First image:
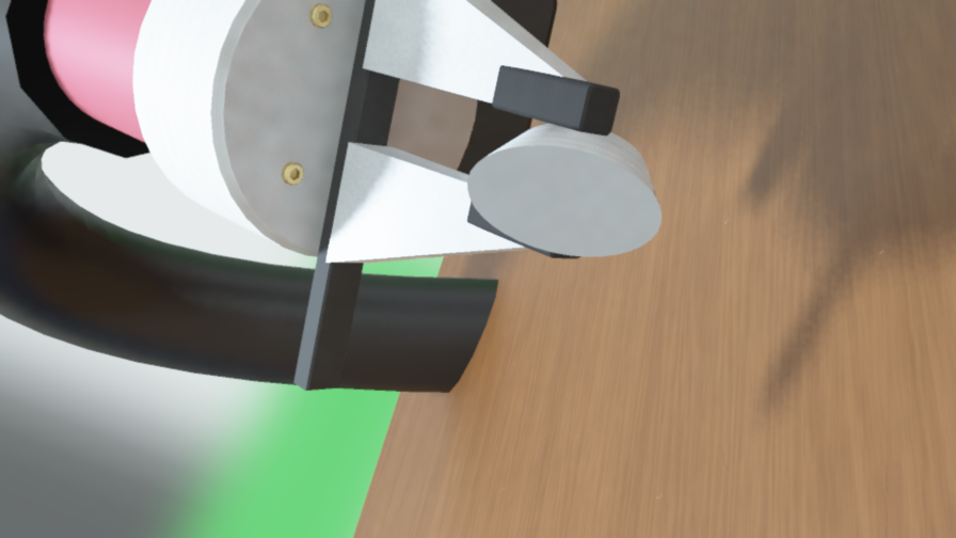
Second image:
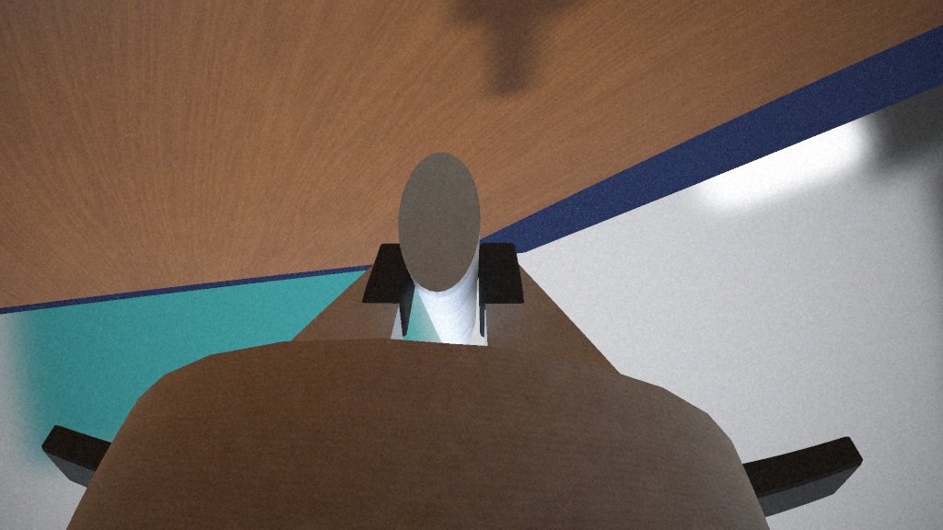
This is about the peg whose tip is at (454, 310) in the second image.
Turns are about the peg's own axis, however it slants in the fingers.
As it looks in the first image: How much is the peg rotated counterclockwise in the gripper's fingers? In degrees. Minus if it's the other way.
0
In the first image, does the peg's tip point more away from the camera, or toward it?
toward
